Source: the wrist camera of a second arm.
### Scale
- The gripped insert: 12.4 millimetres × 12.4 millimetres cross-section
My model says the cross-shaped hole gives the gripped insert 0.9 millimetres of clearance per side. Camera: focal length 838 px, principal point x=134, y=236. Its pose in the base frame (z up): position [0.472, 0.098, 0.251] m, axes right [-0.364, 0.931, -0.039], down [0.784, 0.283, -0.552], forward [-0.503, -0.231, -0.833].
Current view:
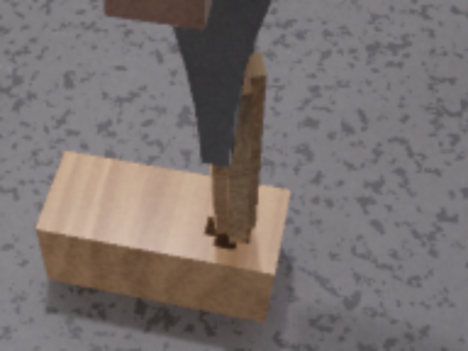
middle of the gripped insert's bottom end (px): x=234, y=223
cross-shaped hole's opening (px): x=228, y=229
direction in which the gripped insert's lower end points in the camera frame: [0.11, 0.32, 0.94]
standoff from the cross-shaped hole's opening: 4 mm
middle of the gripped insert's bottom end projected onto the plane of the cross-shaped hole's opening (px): x=233, y=230
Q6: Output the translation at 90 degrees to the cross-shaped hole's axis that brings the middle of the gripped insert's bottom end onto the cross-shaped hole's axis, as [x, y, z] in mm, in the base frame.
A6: [0.2, -1.7, 0.0]
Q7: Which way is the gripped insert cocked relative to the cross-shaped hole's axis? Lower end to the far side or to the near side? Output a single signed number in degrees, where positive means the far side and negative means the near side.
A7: 15
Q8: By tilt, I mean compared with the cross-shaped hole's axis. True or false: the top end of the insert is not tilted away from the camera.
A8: True
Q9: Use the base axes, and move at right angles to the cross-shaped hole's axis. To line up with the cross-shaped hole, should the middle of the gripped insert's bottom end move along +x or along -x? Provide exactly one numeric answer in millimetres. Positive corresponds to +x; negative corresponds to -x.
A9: 0
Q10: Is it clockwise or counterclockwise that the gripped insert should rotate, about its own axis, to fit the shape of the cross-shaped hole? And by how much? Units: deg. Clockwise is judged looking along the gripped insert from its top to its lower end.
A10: clockwise, 21°
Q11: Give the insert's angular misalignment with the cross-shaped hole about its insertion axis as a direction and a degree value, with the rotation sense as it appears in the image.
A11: anticlockwise 21 deg
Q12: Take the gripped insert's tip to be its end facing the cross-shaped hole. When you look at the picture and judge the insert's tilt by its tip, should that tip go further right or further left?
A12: The tip should go further left.
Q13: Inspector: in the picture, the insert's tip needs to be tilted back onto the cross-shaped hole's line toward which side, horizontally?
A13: Left
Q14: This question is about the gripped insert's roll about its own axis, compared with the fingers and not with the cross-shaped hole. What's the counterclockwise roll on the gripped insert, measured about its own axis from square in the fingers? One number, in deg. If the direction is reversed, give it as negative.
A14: 21
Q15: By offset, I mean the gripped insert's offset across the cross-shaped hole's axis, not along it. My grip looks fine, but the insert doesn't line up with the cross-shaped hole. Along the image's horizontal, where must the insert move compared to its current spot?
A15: To the left of it.
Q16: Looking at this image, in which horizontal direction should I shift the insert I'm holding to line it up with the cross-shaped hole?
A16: To the left.
